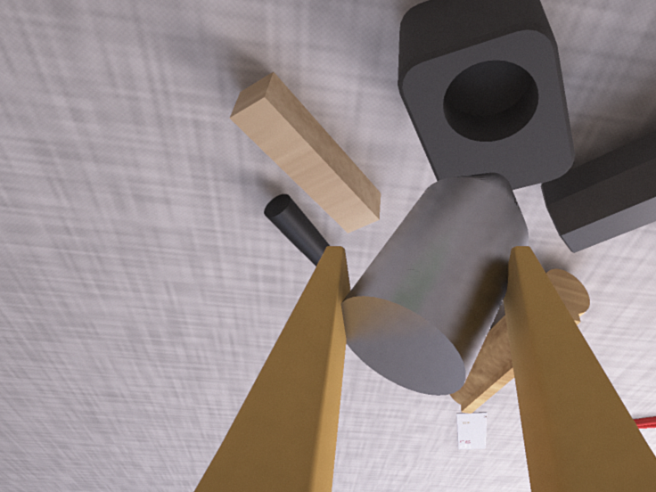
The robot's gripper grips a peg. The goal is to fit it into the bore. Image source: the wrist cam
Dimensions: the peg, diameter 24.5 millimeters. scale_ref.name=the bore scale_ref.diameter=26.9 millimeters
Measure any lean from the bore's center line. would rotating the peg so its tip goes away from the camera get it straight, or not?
no

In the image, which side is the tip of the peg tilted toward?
Right

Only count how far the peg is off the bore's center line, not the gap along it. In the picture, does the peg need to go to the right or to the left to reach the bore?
It needs to go to the right.

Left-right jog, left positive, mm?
-2.3 mm

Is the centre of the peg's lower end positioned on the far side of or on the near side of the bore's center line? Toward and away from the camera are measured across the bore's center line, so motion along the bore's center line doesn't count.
near side

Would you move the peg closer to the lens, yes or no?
No

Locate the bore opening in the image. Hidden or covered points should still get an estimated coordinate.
[490, 103]

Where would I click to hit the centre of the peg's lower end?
[495, 185]

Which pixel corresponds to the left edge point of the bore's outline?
[443, 113]

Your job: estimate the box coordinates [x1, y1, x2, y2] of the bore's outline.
[443, 60, 538, 141]

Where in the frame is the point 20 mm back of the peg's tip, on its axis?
[461, 242]

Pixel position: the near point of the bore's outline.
[483, 61]

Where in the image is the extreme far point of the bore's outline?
[496, 140]

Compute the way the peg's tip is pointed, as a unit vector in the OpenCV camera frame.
[0.45, -0.62, 0.65]

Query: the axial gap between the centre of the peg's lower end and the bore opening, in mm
37.8

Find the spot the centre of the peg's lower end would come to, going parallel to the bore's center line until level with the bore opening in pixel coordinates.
[480, 93]

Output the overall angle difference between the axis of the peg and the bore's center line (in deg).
27
